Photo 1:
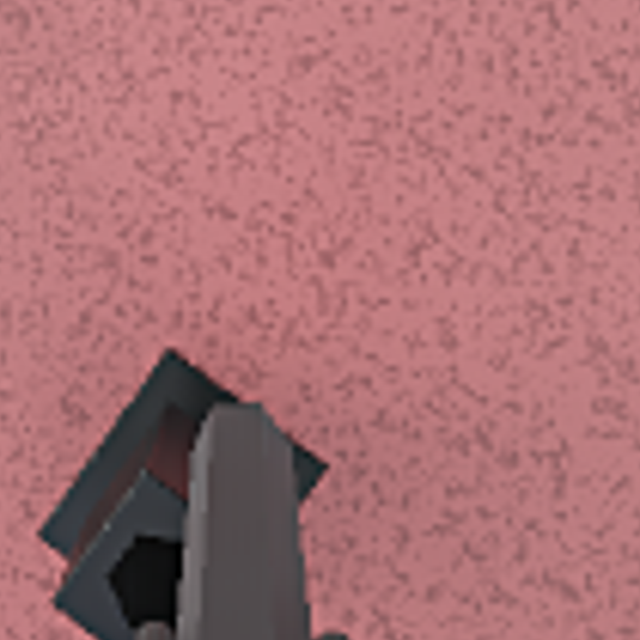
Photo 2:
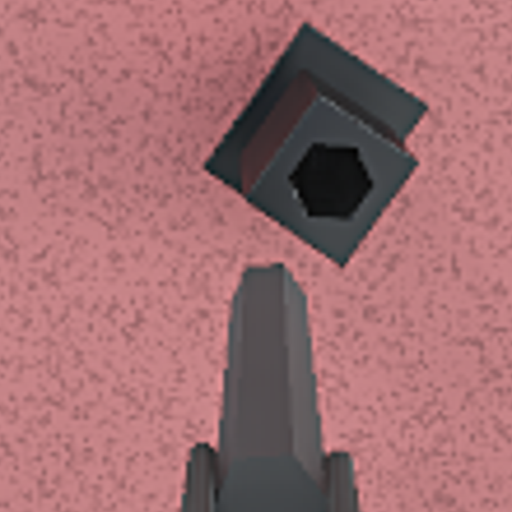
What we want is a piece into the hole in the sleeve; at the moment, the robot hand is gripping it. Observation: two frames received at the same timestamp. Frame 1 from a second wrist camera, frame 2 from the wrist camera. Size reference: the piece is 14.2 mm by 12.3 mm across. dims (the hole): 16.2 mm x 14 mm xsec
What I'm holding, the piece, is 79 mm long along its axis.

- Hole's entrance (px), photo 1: x=160, y=586
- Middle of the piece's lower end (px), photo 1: x=241, y=447
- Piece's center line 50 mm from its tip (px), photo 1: x=243, y=596
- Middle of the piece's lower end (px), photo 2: x=268, y=296
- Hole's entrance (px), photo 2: x=331, y=182
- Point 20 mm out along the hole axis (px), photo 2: x=343, y=209
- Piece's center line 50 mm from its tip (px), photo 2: x=269, y=405
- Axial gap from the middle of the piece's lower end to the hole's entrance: 2.4 mm
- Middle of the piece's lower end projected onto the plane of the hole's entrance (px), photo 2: x=267, y=292
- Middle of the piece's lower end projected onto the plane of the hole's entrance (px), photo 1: x=242, y=442
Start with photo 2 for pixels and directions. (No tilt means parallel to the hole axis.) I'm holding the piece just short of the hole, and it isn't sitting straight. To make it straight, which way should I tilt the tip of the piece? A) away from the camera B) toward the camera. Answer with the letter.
B
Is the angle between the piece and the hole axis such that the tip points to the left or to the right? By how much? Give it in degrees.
Right, 2°
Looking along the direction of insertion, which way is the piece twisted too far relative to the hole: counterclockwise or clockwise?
counterclockwise
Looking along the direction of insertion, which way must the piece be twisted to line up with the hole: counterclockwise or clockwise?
clockwise
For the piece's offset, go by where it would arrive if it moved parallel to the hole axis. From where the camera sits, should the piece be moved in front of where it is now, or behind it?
in front
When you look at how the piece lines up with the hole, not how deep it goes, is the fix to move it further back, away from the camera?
No
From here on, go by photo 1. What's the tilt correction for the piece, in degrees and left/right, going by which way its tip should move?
3° right
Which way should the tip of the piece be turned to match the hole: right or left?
Right
